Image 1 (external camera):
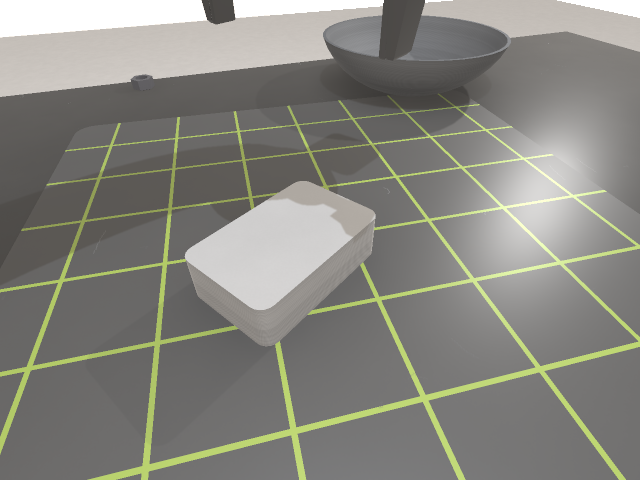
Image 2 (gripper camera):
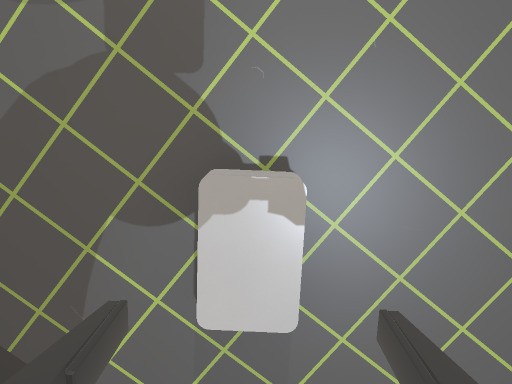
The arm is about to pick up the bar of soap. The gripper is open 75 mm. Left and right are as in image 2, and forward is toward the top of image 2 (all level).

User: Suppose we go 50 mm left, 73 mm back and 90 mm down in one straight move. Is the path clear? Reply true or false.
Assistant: true
